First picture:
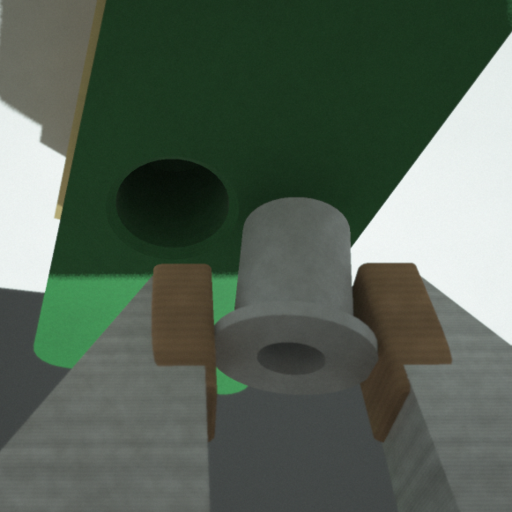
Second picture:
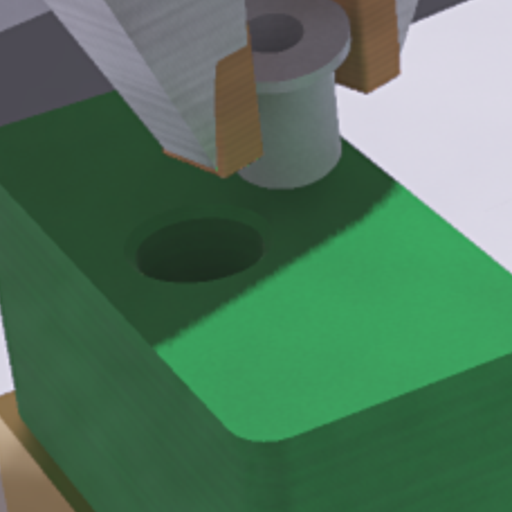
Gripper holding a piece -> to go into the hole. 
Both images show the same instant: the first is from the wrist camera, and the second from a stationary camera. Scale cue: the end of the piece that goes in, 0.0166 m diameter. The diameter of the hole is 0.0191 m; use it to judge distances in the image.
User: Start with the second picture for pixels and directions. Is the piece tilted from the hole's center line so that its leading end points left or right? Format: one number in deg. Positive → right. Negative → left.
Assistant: 1

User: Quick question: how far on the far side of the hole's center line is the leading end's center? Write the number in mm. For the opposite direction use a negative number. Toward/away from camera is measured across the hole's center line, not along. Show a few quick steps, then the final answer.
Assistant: The second picture: leading end at [286, 151], hole at [198, 242]
The first picture: leading end at [295, 234], hole at [172, 212]
Let g be the gap along the axis, d the offset away from the second picture's camera, and s the offset to the right in the second picture
s ≈ 14.4 mm
In the second picture it looks 11.7 mm out along the axis: 0.86 g + 0.51 d - 0.01 s = 11.7
In the first picture it looks 2.9 mm out along the axis: 0.64 g - 0.59 d + 0.49 s = 2.9
Solving: g = 5.8 mm, d = 13.4 mm
=> 13.4

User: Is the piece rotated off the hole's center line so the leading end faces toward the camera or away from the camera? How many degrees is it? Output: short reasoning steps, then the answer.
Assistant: If it were straight, the piece would be seen about 61° from end-on
It's seen about 50° from end-on
Its back end leans 61 - 50 = 11° toward the camera, so its leading end points away from the camera
=> Away, 11 deg
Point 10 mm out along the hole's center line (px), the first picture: [171, 254]
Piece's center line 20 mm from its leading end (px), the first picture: [291, 344]
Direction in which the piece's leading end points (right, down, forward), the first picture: [0.14, -0.80, 0.58]
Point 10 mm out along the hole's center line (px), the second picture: [191, 182]
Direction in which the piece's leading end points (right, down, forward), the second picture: [0.08, 0.70, 0.71]
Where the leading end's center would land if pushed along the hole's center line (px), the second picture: [289, 186]
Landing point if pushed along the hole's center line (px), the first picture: [290, 210]
